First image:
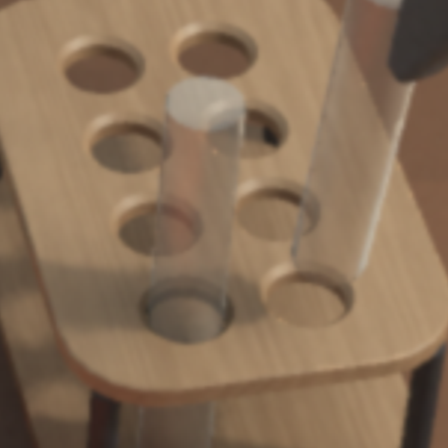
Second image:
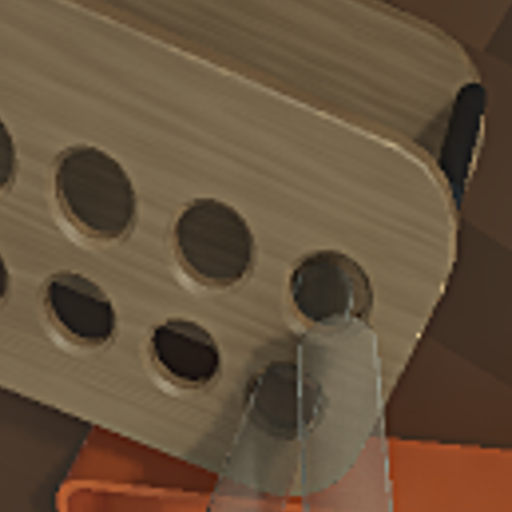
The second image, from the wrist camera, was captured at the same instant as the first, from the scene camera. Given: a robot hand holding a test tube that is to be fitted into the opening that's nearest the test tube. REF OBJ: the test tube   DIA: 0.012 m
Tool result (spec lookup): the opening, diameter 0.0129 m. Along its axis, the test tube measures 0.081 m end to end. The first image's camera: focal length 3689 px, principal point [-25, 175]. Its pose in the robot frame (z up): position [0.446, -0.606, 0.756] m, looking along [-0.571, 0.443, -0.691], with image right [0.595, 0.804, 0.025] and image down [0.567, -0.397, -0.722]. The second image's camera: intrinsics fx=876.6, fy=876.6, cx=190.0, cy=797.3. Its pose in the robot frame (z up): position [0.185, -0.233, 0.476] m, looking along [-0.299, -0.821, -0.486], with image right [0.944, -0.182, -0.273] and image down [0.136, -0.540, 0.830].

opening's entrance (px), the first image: [306, 293]
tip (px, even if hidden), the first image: [328, 256]
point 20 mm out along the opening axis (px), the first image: [318, 204]
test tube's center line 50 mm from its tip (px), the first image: [368, 91]
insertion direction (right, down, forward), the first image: [-0.02, 0.72, 0.69]
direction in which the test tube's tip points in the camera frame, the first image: [-0.03, 0.50, 0.86]
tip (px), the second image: [336, 347]
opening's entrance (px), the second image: [324, 300]
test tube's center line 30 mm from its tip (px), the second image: [347, 499]
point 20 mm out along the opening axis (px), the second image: [298, 374]
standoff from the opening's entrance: 12 mm
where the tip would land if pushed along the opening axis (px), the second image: [351, 302]
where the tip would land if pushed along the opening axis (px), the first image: [321, 310]

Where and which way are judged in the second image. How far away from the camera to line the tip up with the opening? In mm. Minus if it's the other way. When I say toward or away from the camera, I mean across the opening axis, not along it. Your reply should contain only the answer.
1

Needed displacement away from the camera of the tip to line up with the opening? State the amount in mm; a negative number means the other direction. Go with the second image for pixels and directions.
1

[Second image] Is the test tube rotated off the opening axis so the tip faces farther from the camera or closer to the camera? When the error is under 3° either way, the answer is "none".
closer

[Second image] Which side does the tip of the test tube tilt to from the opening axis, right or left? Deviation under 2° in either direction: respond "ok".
left
